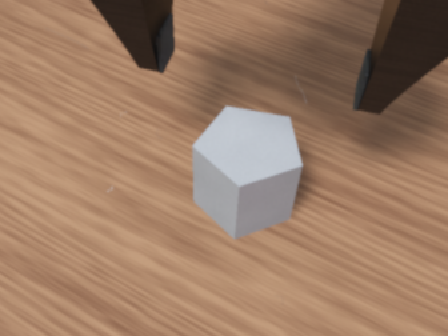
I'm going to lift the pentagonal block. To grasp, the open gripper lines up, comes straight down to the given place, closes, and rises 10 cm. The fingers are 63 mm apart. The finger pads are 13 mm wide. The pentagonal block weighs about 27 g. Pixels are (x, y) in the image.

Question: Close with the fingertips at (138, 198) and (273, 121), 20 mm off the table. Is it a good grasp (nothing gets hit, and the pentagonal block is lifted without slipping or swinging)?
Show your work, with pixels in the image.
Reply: Way in: clear.
The fingers overlap it by 11 mm from their tips.
Width at the pads: 32 mm
Once gripped, the pads press on it about 20° from head-on.
Weight: about 27 g
Center of mass: (246, 172), 11 mm horizontally from the middle of where it's gripped
The pads can hold that.
Answer: Yes.
